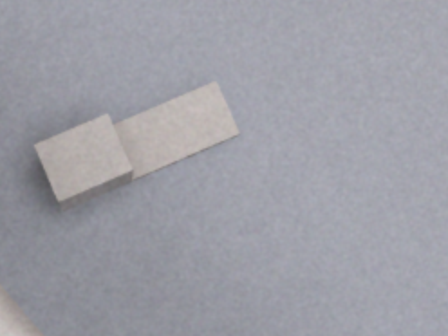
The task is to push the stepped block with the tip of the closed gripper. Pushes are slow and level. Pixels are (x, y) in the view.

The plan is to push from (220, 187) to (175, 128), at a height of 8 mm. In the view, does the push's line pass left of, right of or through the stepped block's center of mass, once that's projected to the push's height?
Right of it

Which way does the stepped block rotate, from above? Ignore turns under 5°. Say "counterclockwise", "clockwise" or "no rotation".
counterclockwise
